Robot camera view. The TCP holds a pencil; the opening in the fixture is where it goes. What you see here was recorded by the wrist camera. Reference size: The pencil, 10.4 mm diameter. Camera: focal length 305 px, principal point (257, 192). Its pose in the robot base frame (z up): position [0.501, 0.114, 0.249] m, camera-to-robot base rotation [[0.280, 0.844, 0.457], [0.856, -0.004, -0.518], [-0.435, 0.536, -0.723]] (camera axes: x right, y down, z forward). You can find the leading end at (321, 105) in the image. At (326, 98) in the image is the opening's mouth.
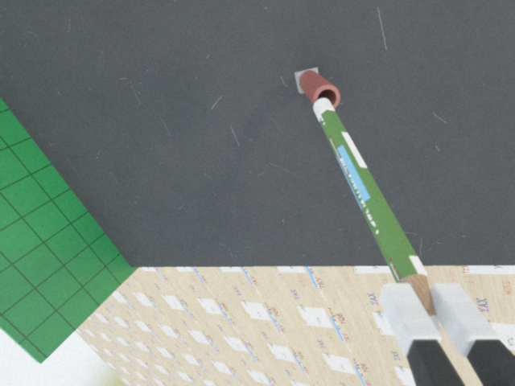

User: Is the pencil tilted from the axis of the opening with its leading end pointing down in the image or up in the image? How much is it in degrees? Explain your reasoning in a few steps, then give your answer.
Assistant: Leading end at (321, 105)
50 mm back along its center line: (348, 157)
If it were straight, that would be at (341, 130)
The difference has a component of 29.3 px down in the image
At about 2.07 px/mm, that's 29.3 / 2.07 = 14.2 mm
Its tail end leans asin(14.2 / 50) = 16° that way, so its leading end points up in the image
Answer: 16 degrees up

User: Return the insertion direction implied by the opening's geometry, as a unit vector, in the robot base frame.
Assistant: [0.00, -0.45, -0.89]

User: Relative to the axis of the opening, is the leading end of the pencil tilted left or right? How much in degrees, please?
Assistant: 6 degrees left

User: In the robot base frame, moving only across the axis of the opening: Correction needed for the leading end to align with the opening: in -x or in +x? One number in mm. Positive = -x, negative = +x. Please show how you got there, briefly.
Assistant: Move right ≈ 3.6 mm, along [0.28, 0.86, -0.44]
Move down in the image ≈ -3.1 mm, along [0.96, -0.25, 0.13]
x: 3.6 × 0.28 + -3.1 × 0.96 = -2.0 mm
Answer: 2.0

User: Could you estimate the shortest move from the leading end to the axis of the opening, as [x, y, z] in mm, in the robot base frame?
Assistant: [-2.0, 3.8, -1.9]

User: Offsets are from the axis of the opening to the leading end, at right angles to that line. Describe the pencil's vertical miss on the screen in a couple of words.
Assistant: Too far down

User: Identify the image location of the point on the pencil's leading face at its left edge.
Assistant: (314, 105)

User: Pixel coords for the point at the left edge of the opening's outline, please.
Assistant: (317, 98)

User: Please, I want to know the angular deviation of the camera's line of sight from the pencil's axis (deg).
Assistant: 34

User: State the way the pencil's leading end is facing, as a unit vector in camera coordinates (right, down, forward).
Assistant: [-0.11, -0.70, 0.70]

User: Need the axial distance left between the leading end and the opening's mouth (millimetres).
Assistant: 3.5

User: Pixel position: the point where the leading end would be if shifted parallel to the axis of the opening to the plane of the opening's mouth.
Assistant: (320, 104)
